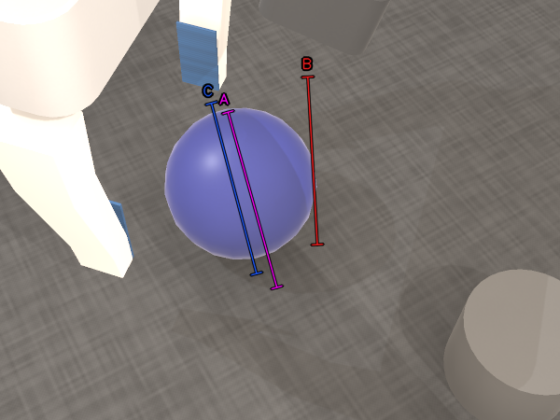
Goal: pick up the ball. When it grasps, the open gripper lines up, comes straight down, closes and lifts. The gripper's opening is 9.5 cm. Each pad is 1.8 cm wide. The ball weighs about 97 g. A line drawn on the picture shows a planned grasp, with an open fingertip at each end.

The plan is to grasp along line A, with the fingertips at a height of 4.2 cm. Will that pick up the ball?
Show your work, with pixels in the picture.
Open fingertips: (228, 112) and (276, 287)
Way in: clear.
The fingers overlap it by 2.5 cm from their tips.
Width at the pads: 6.5 cm
Once gripped, the pads press on it about 10° from head-on.
Weight: about 97 g
Center of mass: (240, 183), 0.2 cm horizontally from the middle of where it's gripped
The pads can hold that.
Answer: Yes
